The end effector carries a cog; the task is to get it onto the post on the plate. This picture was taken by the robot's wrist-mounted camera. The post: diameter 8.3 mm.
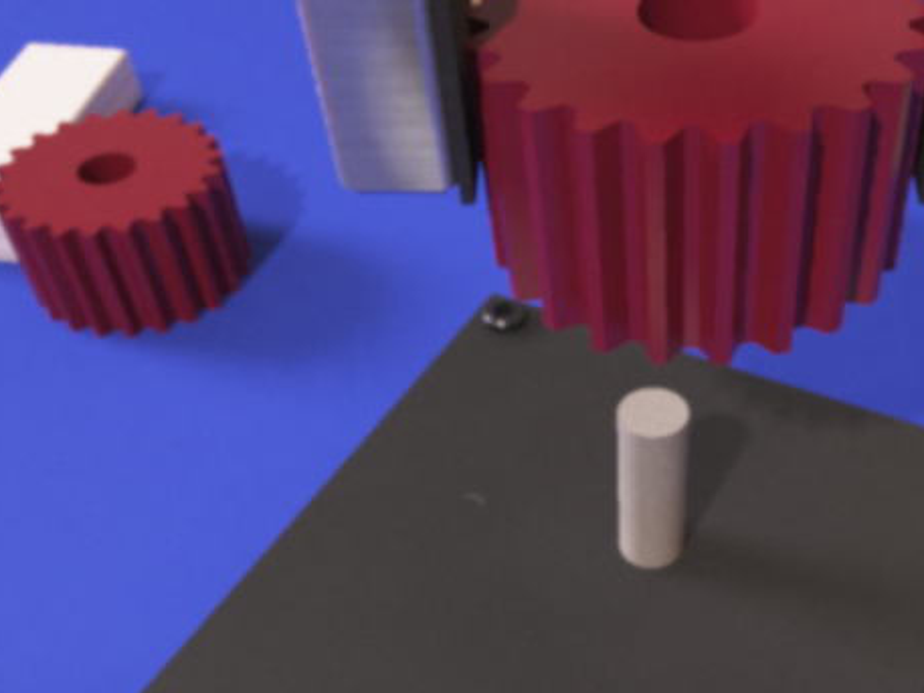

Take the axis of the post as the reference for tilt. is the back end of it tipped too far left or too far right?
left

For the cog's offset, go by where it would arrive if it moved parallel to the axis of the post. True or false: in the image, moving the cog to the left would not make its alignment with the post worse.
True

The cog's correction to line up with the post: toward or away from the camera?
Away

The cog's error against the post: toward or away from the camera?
Toward
